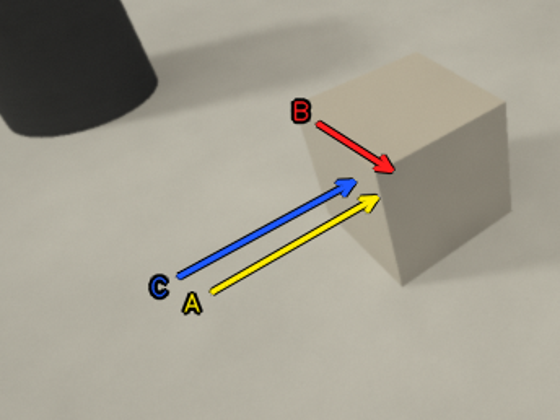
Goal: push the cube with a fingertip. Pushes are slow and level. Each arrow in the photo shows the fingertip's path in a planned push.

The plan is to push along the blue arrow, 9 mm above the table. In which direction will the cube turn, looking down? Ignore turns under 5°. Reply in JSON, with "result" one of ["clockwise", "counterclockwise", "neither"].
{"result": "clockwise"}
